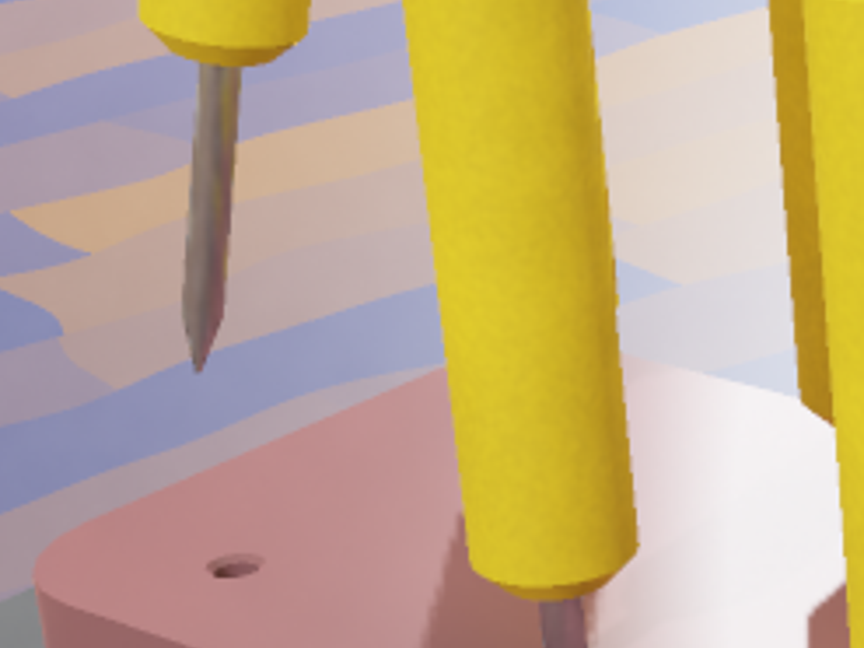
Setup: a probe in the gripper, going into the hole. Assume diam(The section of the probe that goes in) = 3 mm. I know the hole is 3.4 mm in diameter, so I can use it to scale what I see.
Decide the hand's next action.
Tilt the probe's top 12° left, pivoting on its bottom. Shift the probe 1 mm right and 2 mm farther from the camera. Then guide it straight in.
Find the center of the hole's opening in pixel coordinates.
(235, 565)
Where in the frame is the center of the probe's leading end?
(198, 372)
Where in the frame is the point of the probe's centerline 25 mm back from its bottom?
(222, 39)
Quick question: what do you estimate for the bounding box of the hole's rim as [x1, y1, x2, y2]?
[212, 556, 258, 575]
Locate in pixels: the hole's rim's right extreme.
(258, 562)
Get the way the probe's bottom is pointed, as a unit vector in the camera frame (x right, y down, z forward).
[-0.16, 0.90, 0.41]
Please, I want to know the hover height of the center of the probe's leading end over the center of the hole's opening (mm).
16 mm
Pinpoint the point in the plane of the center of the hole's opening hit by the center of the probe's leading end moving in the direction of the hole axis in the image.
(229, 579)
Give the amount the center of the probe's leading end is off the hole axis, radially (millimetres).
2 mm
